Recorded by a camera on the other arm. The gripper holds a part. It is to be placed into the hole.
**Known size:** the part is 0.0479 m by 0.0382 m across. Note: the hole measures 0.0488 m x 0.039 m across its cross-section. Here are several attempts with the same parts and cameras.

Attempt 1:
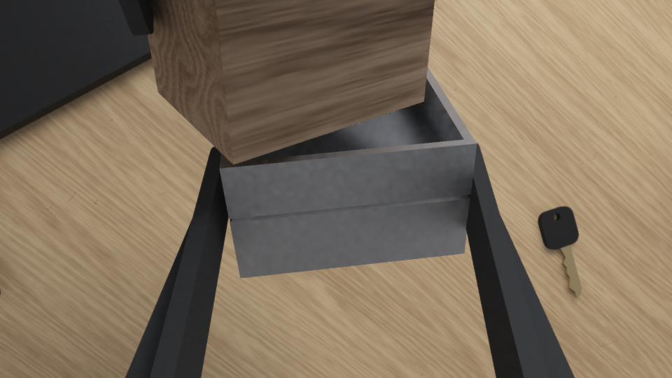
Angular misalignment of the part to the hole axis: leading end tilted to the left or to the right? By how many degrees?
3° left
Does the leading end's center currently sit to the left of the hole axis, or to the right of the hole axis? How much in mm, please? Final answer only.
11 mm left
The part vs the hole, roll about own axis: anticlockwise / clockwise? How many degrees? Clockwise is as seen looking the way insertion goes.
29° anticlockwise

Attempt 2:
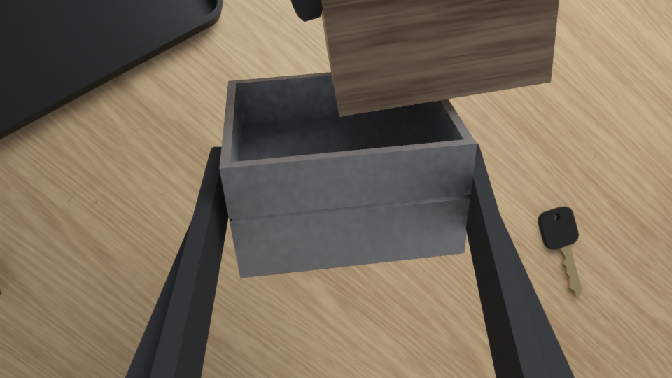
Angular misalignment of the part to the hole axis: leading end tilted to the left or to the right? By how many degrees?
5° right
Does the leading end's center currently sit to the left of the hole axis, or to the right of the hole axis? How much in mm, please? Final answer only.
21 mm right
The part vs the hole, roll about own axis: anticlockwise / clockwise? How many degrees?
2° clockwise

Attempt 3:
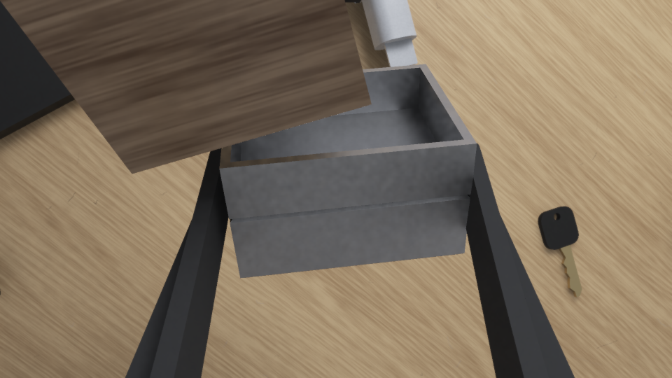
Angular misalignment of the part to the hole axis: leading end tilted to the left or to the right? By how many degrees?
13° right
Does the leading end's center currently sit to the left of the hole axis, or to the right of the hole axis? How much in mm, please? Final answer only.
20 mm left
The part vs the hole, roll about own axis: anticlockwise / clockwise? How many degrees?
0°

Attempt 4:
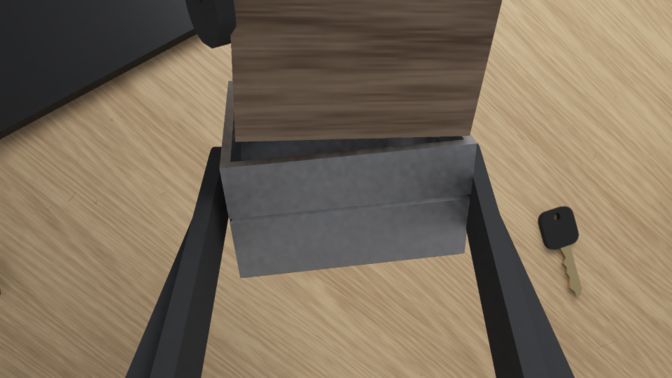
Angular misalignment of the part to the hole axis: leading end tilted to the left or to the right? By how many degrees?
6° left
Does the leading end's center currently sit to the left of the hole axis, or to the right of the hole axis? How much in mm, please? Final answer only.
1 mm right
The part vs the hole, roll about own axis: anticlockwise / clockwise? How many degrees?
3° anticlockwise

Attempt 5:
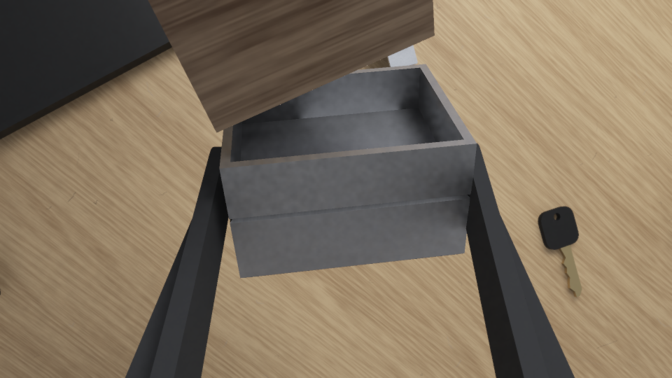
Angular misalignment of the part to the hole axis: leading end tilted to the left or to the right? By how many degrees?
9° right
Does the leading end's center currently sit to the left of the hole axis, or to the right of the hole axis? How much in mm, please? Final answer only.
9 mm left
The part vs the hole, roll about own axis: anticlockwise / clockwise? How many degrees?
15° anticlockwise
